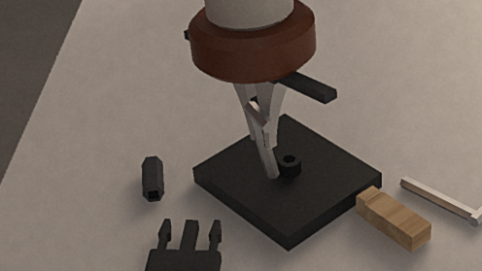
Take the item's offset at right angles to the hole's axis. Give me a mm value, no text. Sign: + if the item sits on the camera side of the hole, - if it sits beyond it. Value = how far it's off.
17.3
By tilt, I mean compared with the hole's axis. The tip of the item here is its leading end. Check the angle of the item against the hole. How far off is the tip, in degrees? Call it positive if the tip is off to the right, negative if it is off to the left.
+9°
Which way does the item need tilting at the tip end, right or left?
Left
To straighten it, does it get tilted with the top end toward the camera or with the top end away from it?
Top away
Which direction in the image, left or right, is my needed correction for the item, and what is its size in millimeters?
Right, 10.3 mm
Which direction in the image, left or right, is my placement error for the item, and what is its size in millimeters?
Left, 10.3 mm
